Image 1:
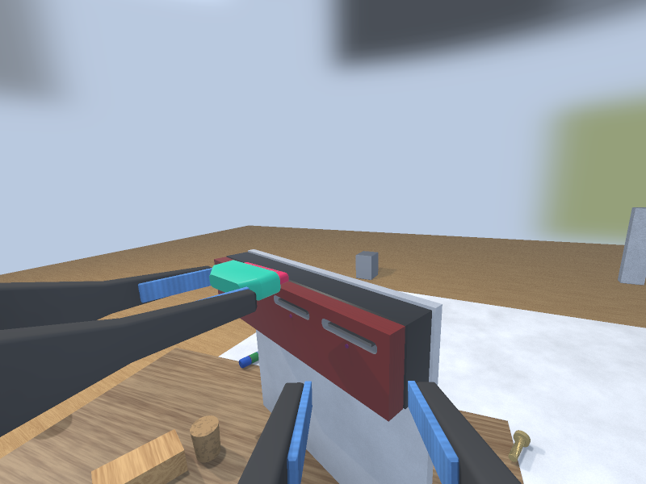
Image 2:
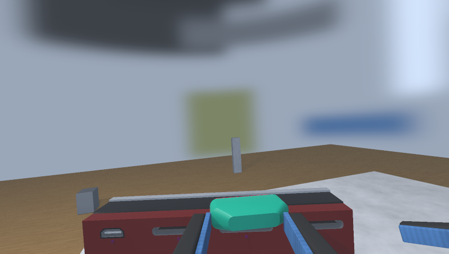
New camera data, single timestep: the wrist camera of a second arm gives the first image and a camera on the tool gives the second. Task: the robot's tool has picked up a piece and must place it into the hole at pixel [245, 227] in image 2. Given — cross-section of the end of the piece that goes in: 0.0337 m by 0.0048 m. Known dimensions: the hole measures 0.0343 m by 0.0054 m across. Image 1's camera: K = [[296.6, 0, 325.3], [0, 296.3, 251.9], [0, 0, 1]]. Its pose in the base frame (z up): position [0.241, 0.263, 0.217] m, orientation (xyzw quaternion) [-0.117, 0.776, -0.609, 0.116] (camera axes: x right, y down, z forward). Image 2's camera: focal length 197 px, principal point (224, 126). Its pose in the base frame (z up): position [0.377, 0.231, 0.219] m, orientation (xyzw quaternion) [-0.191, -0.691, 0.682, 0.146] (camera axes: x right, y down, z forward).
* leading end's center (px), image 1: (265, 271)
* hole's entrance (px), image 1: (290, 306)
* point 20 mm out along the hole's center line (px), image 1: (258, 318)
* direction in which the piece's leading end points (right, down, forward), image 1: [0.62, -0.21, 0.75]
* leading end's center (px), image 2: (242, 200)
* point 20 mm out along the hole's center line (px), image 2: (248, 248)
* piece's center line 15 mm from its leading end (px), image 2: (249, 212)
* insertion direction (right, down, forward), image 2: [0.04, -0.03, 1.00]
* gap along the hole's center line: 12 mm
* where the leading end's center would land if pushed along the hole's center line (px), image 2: (241, 192)
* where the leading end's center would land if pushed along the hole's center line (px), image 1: (285, 266)
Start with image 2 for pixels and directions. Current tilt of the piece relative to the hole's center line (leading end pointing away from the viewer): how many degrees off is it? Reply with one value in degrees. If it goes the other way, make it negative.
-1
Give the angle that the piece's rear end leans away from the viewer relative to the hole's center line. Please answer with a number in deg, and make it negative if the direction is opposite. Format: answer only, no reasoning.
1
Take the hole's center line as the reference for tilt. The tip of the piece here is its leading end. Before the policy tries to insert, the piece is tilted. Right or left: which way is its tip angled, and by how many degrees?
Left, 10 degrees
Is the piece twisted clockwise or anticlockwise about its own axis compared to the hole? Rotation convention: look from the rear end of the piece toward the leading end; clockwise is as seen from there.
clockwise
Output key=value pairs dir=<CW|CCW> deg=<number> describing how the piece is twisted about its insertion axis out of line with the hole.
dir=CW deg=2
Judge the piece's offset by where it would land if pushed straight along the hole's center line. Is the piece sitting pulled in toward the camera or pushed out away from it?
Pulled in toward the camera, 23 mm.
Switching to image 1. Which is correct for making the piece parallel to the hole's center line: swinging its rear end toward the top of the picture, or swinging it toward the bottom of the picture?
up
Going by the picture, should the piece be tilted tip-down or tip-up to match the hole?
tip-down
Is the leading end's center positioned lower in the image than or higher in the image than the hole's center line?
higher
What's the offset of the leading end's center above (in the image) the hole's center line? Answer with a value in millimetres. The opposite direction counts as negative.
22
